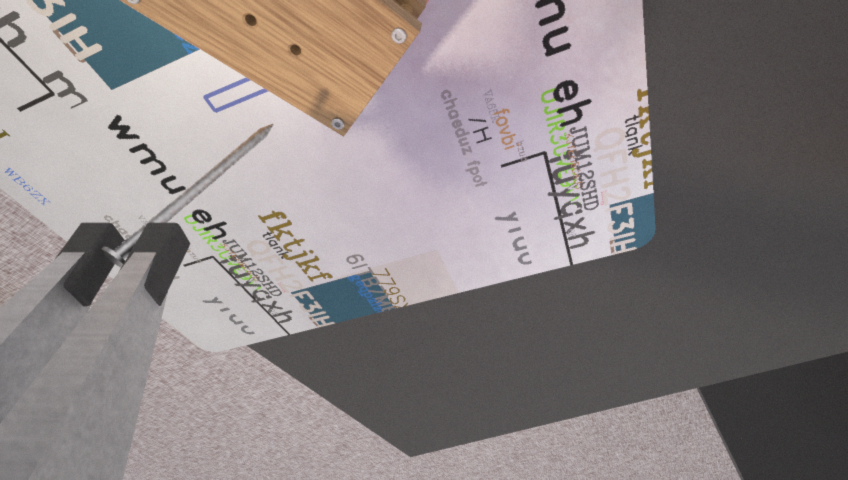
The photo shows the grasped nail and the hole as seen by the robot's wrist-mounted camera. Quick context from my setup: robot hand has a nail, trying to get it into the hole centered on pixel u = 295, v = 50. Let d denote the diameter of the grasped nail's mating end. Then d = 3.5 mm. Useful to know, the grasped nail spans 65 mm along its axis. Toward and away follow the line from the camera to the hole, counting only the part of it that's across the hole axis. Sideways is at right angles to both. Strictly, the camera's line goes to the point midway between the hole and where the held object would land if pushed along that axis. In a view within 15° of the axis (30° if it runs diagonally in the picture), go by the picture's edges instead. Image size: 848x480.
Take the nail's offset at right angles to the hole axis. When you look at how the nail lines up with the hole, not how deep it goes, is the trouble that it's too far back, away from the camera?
Yes

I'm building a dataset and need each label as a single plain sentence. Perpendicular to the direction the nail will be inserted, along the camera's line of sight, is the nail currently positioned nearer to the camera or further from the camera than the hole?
It is positioned further from the camera.

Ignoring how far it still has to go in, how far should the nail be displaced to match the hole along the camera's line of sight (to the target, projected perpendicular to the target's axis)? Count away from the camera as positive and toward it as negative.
-6 mm

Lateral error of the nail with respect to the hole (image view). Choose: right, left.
Right

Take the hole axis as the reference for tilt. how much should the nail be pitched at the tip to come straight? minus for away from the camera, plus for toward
-15.5°

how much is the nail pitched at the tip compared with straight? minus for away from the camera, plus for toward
+15.5°

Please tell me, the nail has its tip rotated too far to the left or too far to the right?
Too far to the right.
